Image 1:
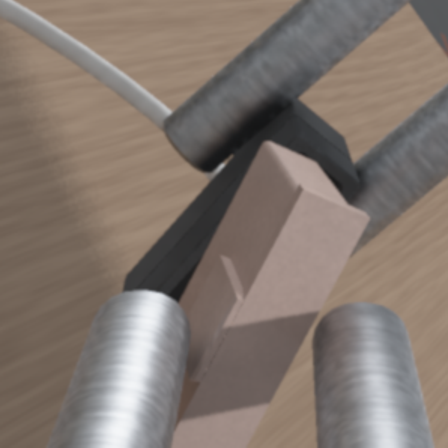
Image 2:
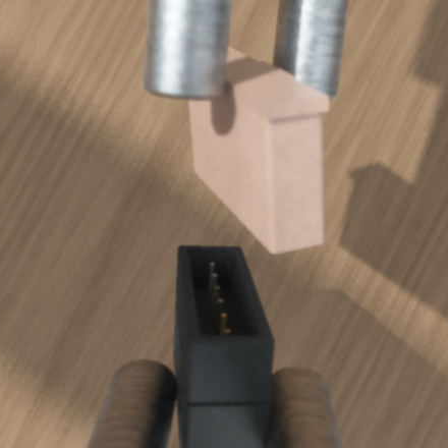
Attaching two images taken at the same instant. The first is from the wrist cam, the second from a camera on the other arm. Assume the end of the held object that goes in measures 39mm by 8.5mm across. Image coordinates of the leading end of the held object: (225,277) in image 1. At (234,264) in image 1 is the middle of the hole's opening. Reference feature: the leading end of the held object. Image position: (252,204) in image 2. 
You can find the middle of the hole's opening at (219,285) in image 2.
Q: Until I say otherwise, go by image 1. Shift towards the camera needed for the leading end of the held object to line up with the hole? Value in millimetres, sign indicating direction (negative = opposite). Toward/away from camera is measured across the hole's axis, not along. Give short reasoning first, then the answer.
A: Image 1: leading end at (225,277), hole at (234,264)
Image 2: leading end at (252,204), hole at (219,285)
Let g be the gap along the axis, d the offset away from image 1's camera, and s the offset to the right in image 1
s ≈ -1.3 mm
In image 1 it looks 1.6 mm out along the axis: 0.4 g + 0.92 d + 0.01 s = 1.6
In image 2 it looks 13.6 mm out along the axis: 0.93 g + 0.25 d - 0.27 s = 13.6
Solving: g = 15.6 mm, d = -5.0 mm
Answer: -5.0
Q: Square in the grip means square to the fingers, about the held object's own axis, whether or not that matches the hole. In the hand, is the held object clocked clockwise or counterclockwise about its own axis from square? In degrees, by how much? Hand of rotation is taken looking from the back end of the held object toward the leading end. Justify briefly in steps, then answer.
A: Across its leading end, its midline runs from (160,399) to (292,151)
Square in the fingers, that would run from (218,407) to (233,138)
So it's rolled about 24° clockwise
Answer: 24° clockwise
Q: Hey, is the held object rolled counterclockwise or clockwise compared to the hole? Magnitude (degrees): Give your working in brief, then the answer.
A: Across its leading end, its midline runs from (160,399) to (292,151)
Matched to the hole, that would run from (132,386) to (318,167)
So it's rolled about 13° counterclockwise
Answer: 13° counterclockwise
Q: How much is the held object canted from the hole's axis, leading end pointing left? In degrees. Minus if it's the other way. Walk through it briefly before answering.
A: Leading end at (225,277)
20 mm back along its center line: (253,346)
If it were straight, that would be at (224,347)
The difference has a component of 28.4 px right
At about 8.51 px/mm, that's 28.4 / 8.51 = 3.3 mm
Its back end leans asin(3.3 / 20) = 9° that way, so its leading end points left
Answer: 9
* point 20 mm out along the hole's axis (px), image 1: (235,325)
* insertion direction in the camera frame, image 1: [-0.09, -0.25, 0.96]
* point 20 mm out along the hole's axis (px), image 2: (226,173)
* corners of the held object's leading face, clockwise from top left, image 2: (193,172), (237,164), (326,244), (272,256)
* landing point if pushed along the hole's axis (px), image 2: (246,292)
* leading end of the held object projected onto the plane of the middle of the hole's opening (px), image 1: (225,233)
